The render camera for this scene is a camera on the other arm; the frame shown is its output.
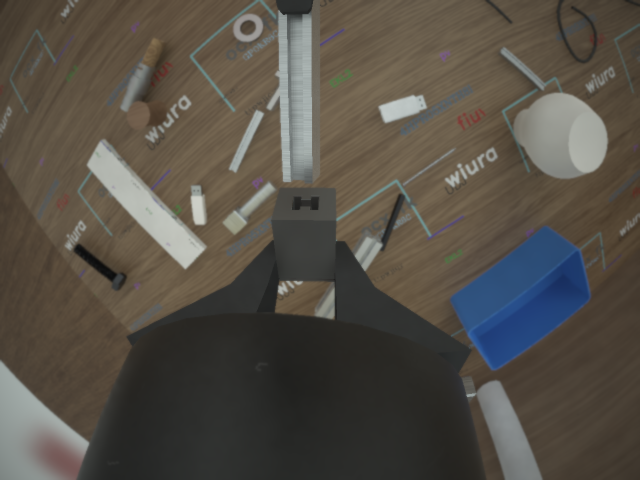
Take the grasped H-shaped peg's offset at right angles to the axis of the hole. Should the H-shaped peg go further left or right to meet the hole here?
right
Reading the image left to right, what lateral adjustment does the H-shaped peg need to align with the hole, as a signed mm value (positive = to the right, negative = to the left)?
+1 mm
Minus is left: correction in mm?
1 mm
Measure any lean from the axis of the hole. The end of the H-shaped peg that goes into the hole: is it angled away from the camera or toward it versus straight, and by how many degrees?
Toward the camera, 10°
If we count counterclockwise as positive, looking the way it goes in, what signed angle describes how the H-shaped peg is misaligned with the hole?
-12°
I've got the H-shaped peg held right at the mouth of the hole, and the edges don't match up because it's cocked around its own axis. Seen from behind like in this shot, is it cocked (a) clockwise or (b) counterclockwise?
a
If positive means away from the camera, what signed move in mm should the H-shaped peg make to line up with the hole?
+12 mm
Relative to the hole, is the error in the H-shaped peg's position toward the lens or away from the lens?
Toward the lens
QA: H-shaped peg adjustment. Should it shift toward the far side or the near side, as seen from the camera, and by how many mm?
Far side, 12 mm
